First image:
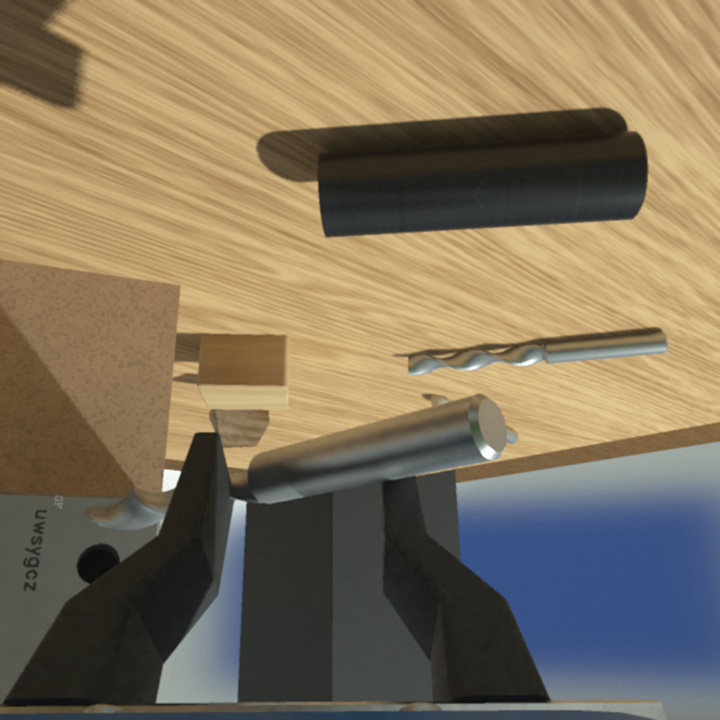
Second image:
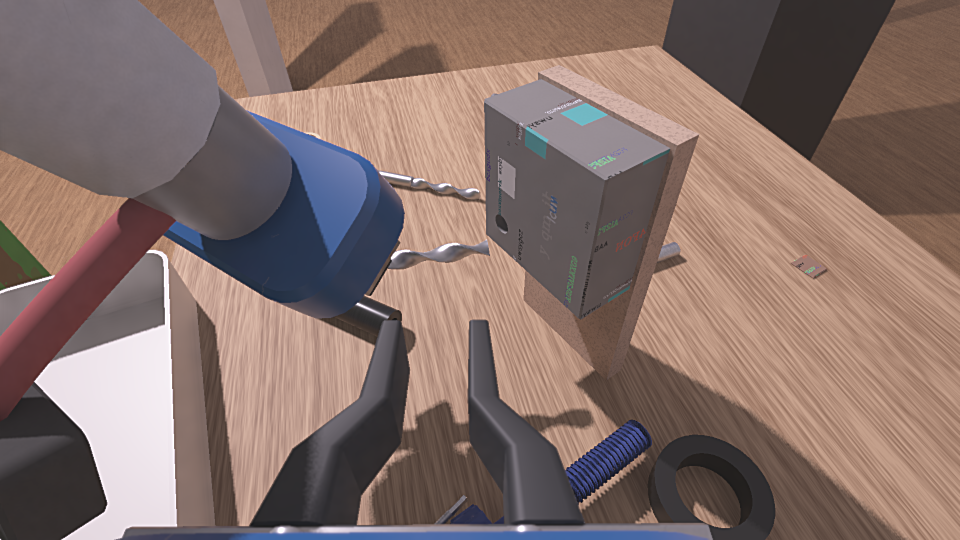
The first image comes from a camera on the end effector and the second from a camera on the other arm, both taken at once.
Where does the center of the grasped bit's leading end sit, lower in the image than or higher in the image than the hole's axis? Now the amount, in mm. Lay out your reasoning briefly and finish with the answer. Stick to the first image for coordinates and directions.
Leading end at (102, 515), hole at (98, 563)
Gap along the axis ≈ 8.6 mm
Pushed straight in, it lands at (101, 519)
Its miss has a component of 44.8 px up in the image
Scale that way ≈ 4.08 px/mm
Offset = 44.8 / 4.08 = 11.0 mm
Answer: 11.0 mm higher

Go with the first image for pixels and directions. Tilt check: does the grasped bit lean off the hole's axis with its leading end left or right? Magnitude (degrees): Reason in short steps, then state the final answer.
Leading end at (102, 515)
50 mm back along its center line: (228, 486)
If it were straight, that would be at (106, 486)
The difference has a component of 123.8 px right
At about 5.44 px/mm, that's 123.8 / 5.44 = 22.8 mm
Its back end leans asin(22.8 / 50) = 27° that way, so its leading end points left
Answer: 27° left

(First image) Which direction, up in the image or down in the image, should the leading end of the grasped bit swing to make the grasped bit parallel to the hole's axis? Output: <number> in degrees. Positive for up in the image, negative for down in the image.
+2

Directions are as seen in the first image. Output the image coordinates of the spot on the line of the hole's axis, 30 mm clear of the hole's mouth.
(99, 558)

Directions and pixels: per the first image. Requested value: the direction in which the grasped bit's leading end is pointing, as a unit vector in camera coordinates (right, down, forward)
[-0.75, 0.26, 0.61]

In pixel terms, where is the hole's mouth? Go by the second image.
(501, 223)

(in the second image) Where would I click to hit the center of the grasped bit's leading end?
(488, 247)

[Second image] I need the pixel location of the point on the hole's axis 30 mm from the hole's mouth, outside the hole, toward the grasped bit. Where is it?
(450, 248)

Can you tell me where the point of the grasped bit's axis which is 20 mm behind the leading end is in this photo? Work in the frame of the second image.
(449, 253)

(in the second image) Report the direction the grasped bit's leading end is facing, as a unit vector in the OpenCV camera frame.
[0.99, -0.14, 0.06]

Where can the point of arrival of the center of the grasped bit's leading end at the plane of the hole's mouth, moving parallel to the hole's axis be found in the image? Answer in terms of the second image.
(501, 240)
